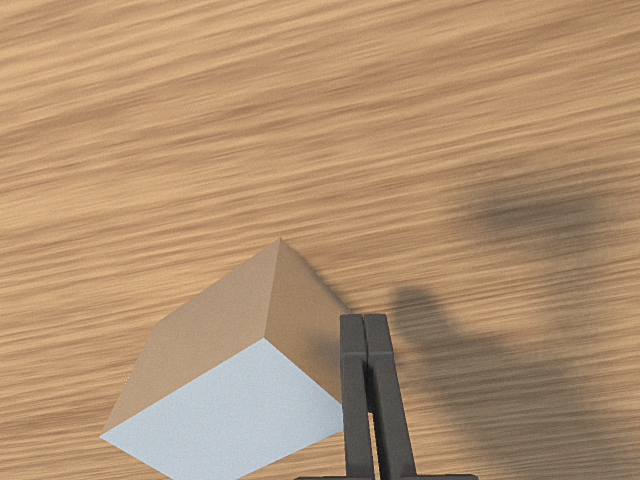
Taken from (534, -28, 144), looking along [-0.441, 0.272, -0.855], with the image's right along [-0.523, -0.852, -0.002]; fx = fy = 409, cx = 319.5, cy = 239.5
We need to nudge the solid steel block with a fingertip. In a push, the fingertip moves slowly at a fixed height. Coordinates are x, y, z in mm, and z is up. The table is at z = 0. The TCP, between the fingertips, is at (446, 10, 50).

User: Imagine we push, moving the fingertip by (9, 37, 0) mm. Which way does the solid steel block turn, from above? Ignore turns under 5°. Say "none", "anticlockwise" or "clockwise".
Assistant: anticlockwise
